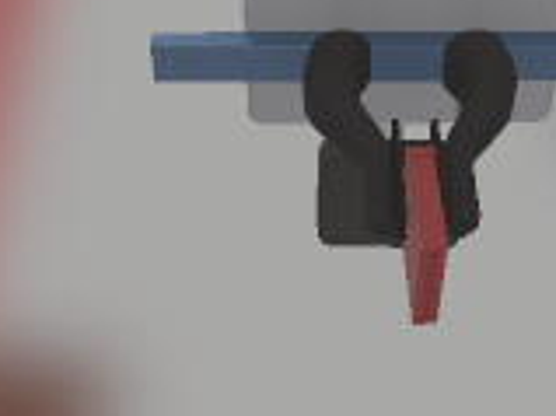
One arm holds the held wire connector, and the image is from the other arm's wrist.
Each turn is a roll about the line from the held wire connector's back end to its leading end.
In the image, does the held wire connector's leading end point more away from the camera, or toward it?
Toward

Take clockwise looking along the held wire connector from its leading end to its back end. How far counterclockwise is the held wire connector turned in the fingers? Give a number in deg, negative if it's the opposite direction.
-0.4
